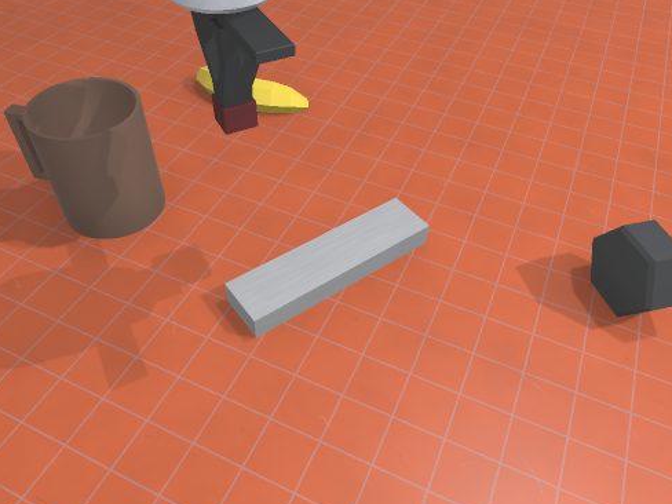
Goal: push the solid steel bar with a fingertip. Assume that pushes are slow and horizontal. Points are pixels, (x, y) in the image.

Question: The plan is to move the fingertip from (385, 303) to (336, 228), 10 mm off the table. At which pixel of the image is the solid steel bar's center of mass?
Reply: (332, 261)

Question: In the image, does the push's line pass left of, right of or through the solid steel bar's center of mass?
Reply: Right of it

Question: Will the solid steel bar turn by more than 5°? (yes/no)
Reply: yes
